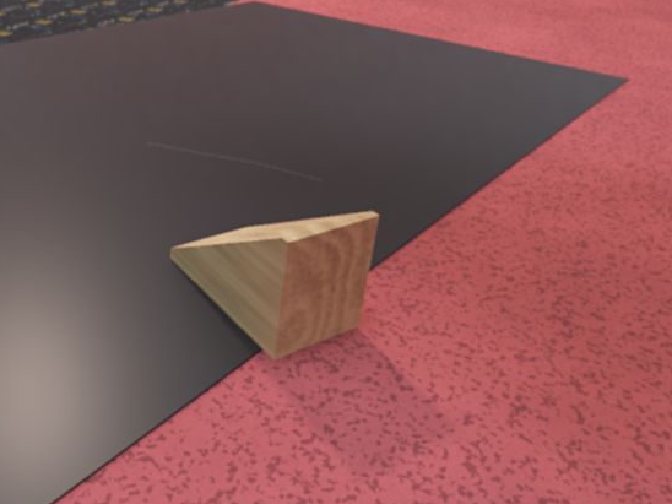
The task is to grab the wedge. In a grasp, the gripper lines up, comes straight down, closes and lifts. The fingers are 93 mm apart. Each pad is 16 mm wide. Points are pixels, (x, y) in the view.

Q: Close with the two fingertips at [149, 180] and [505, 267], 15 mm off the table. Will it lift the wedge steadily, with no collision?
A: No.
